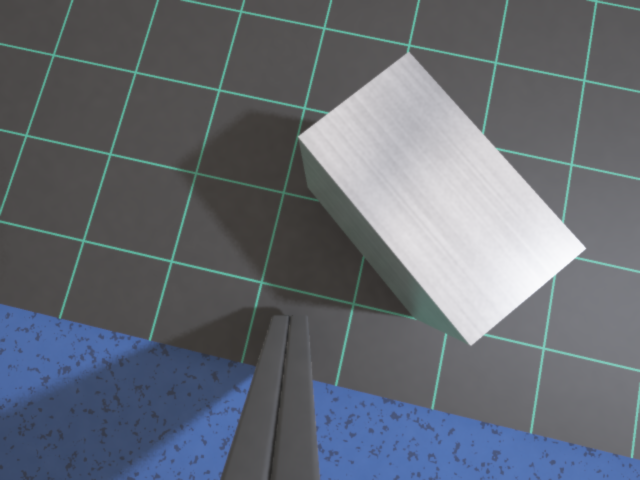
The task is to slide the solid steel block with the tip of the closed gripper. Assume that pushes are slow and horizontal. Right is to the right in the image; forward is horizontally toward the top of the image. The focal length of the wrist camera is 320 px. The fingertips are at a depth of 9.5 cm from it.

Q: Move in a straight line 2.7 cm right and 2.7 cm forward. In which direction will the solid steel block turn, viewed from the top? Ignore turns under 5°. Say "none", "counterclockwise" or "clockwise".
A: none

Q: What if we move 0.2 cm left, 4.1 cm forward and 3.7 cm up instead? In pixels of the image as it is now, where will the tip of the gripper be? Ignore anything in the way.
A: [265, 141]

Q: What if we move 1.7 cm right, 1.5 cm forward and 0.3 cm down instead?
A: [349, 278]
